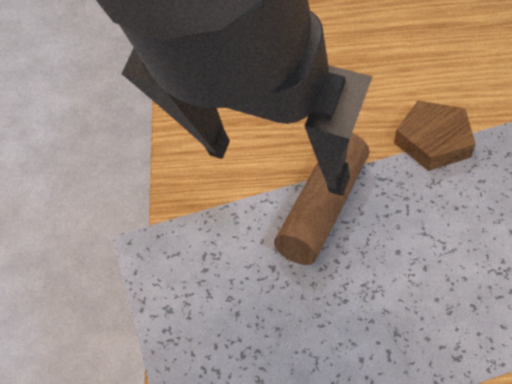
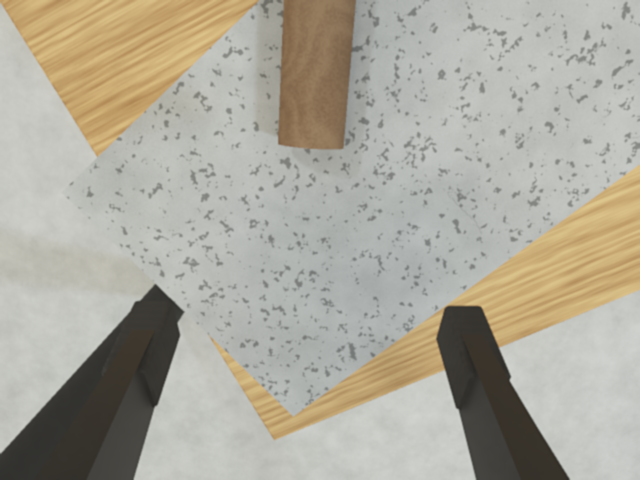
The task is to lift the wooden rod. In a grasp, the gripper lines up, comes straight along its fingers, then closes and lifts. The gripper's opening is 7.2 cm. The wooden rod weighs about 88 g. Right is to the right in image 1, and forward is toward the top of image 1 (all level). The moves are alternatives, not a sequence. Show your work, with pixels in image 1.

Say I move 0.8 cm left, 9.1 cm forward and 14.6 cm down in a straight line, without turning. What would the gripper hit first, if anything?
Path of the gripper's tip: (278, 165) to (268, 192)
Height above the table: 17.0 cm to 2.4 cm
After 15.2 cm, a finger hits the wooden rod at (309, 210).
Answer: The wooden rod

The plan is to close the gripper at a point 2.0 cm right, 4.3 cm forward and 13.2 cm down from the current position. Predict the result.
Open fingertips: (262, 214) and (344, 240)
Their height above the table: 3.8 cm
Way in: clear.
The fingers overlap it by 0.2 cm from their tips.
They meet a corner or a slope.
That's too steep for friction to hold.
Answer: It slips out as the fingers close.

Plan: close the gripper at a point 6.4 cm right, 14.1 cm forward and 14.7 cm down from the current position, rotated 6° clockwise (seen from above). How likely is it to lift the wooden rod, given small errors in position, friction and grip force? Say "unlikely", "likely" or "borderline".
Open fingertips: (311, 135) and (383, 161)
Their height above the table: 2.3 cm
Way in: clear.
The fingers overlap it by 1.9 cm from their tips.
Width at the pads: 3.8 cm
Once gripped, the pads press on it about 10° from head-on.
Weight: about 88 g
Center of mass: (323, 195)
The pads can hold that.
Answer: likely
